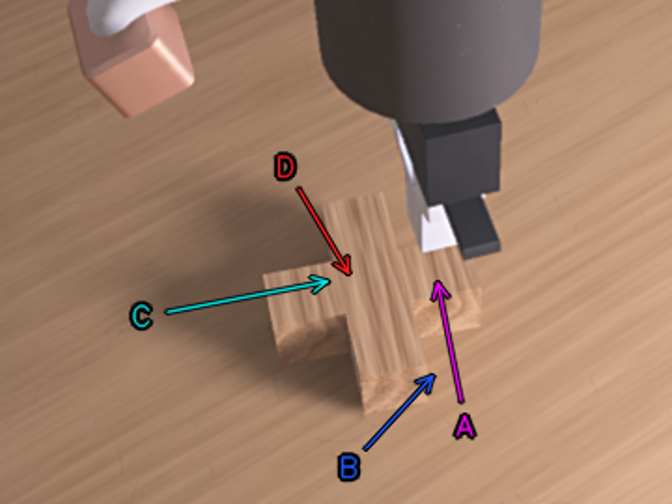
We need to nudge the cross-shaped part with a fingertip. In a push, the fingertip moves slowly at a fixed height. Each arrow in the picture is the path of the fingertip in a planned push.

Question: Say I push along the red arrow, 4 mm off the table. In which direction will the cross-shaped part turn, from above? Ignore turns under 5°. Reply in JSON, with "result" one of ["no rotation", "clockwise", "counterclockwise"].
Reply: {"result": "no rotation"}
